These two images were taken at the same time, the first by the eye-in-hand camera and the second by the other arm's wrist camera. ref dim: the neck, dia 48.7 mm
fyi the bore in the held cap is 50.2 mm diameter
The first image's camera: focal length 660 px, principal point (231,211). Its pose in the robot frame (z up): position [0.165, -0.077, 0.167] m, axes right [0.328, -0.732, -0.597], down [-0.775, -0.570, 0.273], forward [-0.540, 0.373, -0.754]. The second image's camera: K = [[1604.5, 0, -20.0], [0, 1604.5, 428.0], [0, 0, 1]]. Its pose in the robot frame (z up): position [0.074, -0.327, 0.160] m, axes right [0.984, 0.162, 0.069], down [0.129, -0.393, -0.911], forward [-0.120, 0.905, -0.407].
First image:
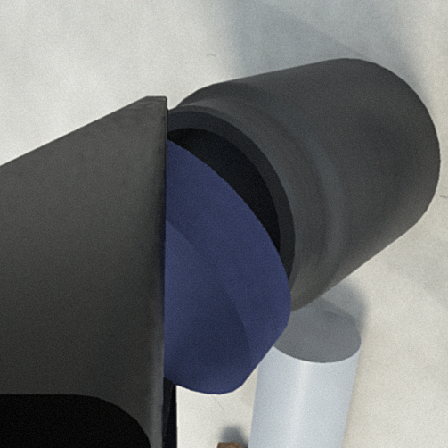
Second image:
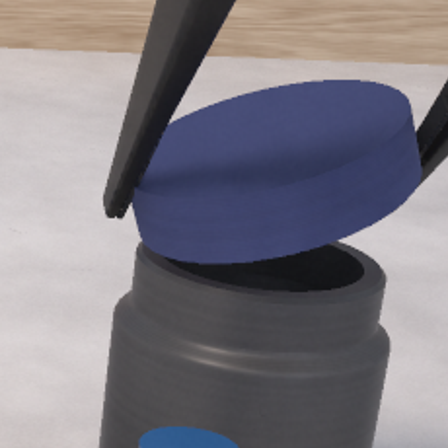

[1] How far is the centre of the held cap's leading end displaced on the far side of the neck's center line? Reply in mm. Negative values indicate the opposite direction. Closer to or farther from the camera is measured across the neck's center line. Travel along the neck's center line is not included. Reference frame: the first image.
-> -3.0
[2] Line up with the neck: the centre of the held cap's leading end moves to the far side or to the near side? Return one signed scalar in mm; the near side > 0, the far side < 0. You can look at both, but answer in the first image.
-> -3.0
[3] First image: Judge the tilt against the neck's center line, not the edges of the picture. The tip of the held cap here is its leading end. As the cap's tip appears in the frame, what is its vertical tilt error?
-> Tip tilted up
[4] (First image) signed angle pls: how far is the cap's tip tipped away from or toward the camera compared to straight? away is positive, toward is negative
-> -12°
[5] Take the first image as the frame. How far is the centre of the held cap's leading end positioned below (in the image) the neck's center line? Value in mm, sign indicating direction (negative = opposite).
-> 2.0
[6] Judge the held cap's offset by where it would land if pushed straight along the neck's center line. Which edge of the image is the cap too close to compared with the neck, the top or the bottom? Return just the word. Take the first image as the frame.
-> bottom
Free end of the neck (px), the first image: (200,221)
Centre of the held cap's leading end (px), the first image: (173,244)
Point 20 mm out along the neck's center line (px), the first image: (133,251)
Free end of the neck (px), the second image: (260,257)
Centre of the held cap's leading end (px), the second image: (277,199)
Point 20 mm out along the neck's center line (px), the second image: (275,157)
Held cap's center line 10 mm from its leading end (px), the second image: (266,150)
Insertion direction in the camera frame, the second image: [-0.07, 0.91, 0.41]
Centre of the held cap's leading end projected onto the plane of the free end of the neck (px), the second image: (267,263)
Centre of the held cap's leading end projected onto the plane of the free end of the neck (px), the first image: (214,225)
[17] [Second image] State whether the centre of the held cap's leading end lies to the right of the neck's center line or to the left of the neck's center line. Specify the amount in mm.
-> 1.5 mm right
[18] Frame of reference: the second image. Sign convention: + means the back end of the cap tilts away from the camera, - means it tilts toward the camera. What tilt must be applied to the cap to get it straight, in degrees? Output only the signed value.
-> +8
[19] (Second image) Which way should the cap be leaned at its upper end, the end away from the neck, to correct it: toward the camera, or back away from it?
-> Back away from it
